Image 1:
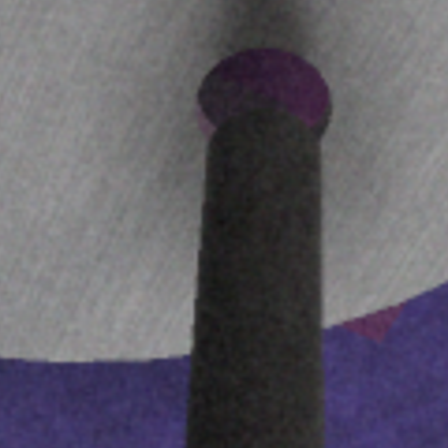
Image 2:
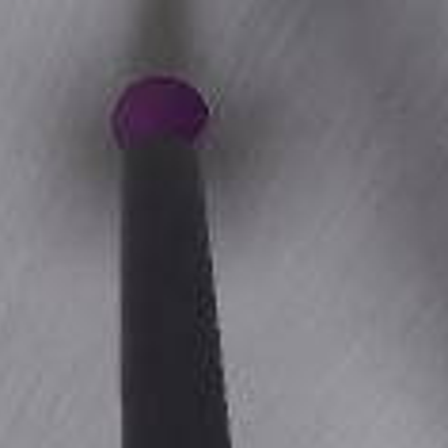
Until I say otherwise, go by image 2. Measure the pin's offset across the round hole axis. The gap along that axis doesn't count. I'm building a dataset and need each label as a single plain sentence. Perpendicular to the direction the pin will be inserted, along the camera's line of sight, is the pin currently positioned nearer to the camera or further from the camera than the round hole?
It is positioned further from the camera.
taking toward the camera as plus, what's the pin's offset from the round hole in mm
-1 mm
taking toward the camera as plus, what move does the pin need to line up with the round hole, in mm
+1 mm
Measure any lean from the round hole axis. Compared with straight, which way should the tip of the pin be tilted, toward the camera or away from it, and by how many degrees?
Toward the camera, 4°
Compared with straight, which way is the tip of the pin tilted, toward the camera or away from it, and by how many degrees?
Away from the camera, 4°
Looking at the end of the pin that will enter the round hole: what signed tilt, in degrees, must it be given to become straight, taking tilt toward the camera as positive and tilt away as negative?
4°
